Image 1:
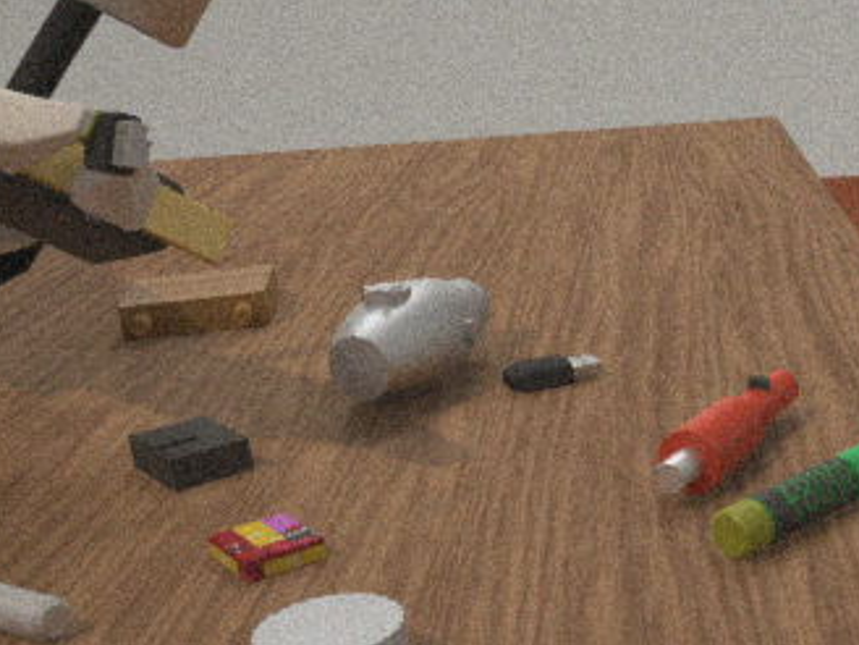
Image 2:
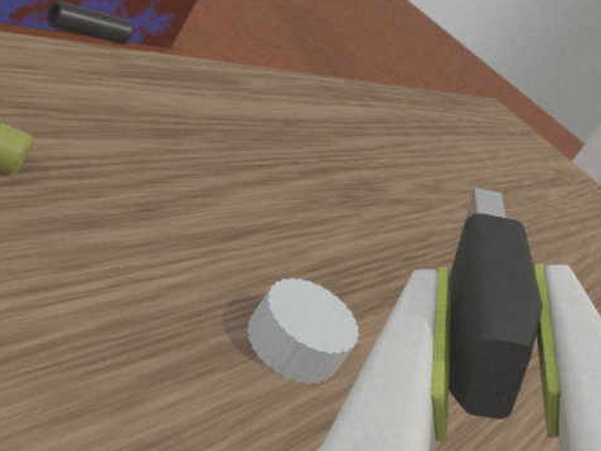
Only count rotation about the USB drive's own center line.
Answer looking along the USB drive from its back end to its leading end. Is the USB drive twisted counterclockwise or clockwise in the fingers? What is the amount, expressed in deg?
16 deg clockwise
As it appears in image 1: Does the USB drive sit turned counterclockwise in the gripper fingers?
Yes
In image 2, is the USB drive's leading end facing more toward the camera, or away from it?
Away
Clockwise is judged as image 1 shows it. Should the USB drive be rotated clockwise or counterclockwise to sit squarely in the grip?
Clockwise
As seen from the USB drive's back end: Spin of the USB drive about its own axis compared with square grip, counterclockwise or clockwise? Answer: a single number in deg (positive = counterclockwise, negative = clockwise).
-16
